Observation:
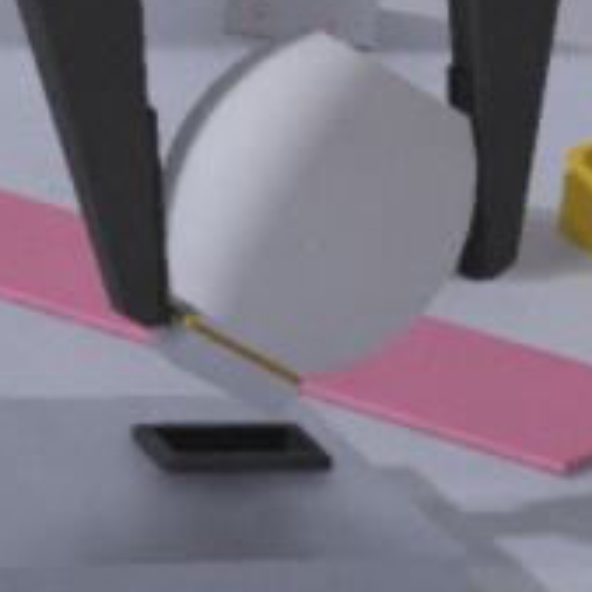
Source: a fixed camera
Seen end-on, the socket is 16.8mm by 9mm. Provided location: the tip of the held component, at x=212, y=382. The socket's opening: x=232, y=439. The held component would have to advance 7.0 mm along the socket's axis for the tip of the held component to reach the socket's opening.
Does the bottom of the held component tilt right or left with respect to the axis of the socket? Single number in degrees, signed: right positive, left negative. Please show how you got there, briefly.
Bottom at x=212, y=382
30 mm back along its center line: x=343, y=152
If it were straight, that would be at x=241, y=125
The difference has a component of 105.4 px right
At about 8.89 px/mm, that's 105.4 / 8.89 = 11.9 mm
Its back end leans asin(11.9 / 30) = 23° that way, so its bottom points left
So: -23

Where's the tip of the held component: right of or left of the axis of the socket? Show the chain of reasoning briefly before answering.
Bottom at x=212, y=382, socket at x=232, y=439
Gap along the axis ≈ 7.0 mm
Pushed straight in, it lands at x=205, y=441
Its miss has a component of 26.6 px left
Scale that way ≈ 8.79 px/mm
Offset = 26.6 / 8.79 = 3.0 mm
So: left

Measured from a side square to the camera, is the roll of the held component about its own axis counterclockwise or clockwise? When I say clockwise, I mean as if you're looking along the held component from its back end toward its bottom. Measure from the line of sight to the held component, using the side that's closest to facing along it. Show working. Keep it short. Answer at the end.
Across its bottom, its midline runs from x=160, y=355 to x=263, y=409
Square to the camera, that would run from x=154, y=350 to x=269, y=415
So it's rolled about 28° counterclockwise
So: counterclockwise

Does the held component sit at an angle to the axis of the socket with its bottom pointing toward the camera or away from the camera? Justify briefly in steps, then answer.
If it were straight, the held component would be seen about 73° from end-on
It's seen about 86° from end-on
Its back end leans 86 - 73 = 13° away from the camera, so its bottom points toward the camera
So: toward

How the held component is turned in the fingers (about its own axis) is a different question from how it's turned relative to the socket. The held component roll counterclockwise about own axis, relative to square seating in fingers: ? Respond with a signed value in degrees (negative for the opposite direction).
4

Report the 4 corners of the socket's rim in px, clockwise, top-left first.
x=150, y=427, x=288, y=425, x=315, y=451, x=175, y=453

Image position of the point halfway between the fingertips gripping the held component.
x=318, y=300

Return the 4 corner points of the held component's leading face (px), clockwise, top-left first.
x=148, y=346, x=250, y=400, x=276, y=419, x=172, y=364

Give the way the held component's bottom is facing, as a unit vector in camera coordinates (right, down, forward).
[-0.49, 0.87, -0.05]
